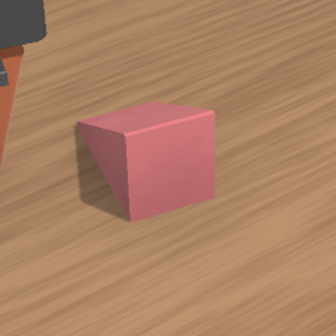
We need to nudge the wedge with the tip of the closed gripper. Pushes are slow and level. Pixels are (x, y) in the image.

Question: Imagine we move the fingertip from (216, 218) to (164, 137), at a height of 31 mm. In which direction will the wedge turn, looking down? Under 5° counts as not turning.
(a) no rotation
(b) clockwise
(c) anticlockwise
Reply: a
